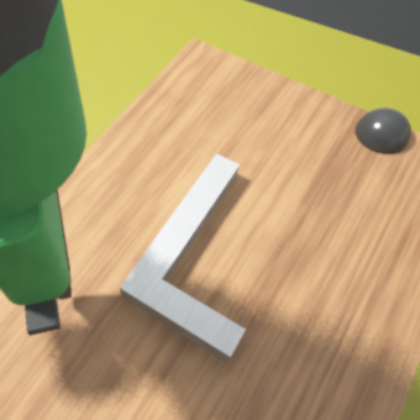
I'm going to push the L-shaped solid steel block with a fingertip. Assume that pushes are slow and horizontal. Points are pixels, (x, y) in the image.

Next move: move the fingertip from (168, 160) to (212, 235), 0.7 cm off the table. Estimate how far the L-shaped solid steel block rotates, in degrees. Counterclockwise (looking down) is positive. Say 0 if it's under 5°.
-27
